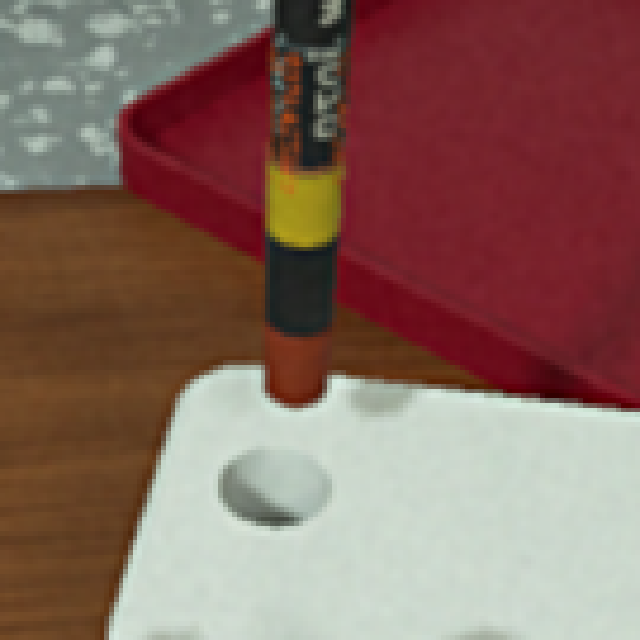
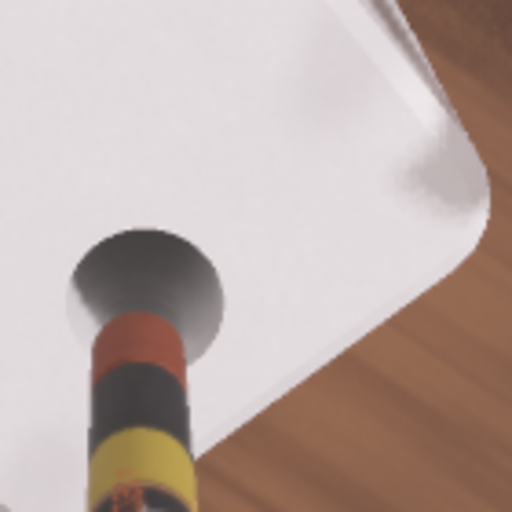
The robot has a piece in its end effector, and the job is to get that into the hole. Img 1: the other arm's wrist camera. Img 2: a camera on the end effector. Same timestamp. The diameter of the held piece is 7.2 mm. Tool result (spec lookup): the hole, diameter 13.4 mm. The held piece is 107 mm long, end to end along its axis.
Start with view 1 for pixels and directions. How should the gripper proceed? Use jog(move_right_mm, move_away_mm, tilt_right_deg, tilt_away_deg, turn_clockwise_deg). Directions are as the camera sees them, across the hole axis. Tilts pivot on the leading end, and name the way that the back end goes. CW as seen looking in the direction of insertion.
jog(-1.9, 0.9, 0, 0, 0)
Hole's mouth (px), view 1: (274,486)
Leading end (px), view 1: (295,393)
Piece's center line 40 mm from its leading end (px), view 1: (310,63)
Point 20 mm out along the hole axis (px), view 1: (279,353)
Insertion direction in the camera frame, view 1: [-0.04, 0.74, 0.67]
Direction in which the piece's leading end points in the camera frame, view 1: [-0.04, 0.74, 0.67]
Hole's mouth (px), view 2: (144,304)
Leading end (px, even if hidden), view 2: (138,351)
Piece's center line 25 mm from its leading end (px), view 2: (141,497)
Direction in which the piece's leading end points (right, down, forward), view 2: [0.02, -0.20, 0.98]
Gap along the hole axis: 15 mm
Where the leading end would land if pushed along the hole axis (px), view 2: (136,281)
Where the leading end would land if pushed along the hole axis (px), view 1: (290,492)
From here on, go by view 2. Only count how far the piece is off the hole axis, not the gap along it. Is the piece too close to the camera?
Yes.
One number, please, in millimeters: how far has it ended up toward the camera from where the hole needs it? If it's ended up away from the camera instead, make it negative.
+2 mm
